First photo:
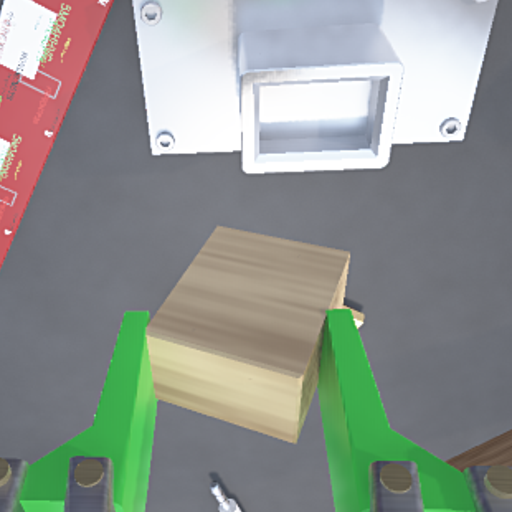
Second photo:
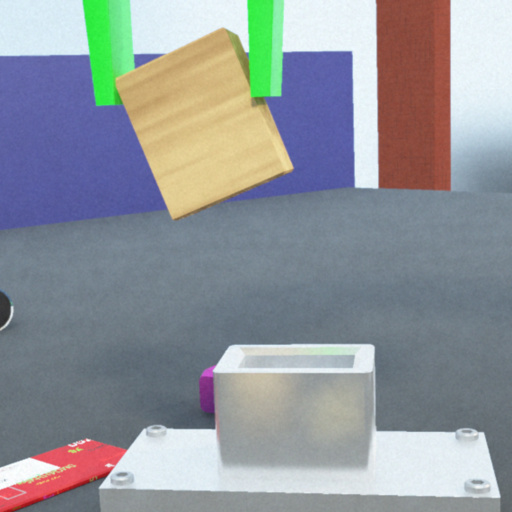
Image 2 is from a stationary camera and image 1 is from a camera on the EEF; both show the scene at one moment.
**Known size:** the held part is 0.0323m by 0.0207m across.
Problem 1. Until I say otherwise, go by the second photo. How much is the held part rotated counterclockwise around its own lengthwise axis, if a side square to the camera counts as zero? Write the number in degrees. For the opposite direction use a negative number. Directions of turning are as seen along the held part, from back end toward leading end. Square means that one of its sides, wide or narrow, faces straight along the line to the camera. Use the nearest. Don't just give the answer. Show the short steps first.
Across its leading end, its midline runs from [184, 217] to [287, 173]
Square to the camera, that would run from [182, 218] to [288, 173]
So it's rolled about 10° clockwise
So: -10
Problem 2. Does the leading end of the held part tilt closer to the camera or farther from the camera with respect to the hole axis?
closer
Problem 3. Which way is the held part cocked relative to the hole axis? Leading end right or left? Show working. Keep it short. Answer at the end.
Leading end at [235, 195]
30 mm back along its center line: [191, 92]
If it were straight, that would be at [230, 82]
The difference has a component of 39.4 px left
At about 3.74 px/mm, that's 39.4 / 3.74 = 10.5 mm
Its back end leans asin(10.5 / 30) = 20° that way, so its leading end points right
So: right
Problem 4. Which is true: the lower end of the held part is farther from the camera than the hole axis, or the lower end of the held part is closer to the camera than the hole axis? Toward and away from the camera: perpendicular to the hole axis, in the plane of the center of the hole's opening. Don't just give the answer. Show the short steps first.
The second photo: leading end at [235, 195], hole at [296, 357]
The first photo: leading end at [280, 270], hole at [317, 122]
Let g be the gap along the axis, d the offset away from the second photo's camera, and s the offset to the right in the second photo
s ≈ -15.4 mm
In the second photo it looks 44.2 mm out along the axis: 0.97 g + 0.24 d + 0.01 s = 44.2
In the first photo it looks 32.0 mm out along the axis: 0.46 g - 0.88 d + 0.14 s = 32.0
Solving: g = 49.0 mm, d = -13.2 mm
So: closer
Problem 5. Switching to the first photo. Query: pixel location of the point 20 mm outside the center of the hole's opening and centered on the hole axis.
[326, 156]
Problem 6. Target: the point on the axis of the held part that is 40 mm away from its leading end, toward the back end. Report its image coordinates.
[220, 387]
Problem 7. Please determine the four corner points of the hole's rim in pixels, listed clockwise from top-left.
[260, 89], [381, 82], [371, 152], [259, 157]
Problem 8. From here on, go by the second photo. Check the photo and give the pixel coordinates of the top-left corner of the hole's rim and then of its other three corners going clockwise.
[244, 348], [355, 348], [352, 366], [234, 366]
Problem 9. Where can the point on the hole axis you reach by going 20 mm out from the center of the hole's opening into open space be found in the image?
[293, 289]
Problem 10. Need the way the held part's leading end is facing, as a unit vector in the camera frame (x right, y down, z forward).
[0.39, 0.92, 0.08]
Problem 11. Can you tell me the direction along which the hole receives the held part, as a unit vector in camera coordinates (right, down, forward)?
[0.05, 0.98, 0.20]
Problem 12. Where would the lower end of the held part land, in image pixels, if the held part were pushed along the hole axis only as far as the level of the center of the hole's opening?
[242, 370]
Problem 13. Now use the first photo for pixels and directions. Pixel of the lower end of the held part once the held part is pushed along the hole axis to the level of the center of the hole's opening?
[269, 169]
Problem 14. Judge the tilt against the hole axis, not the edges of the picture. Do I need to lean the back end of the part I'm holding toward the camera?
No.
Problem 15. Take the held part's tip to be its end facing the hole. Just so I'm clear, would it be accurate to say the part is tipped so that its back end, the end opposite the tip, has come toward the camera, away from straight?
Yes
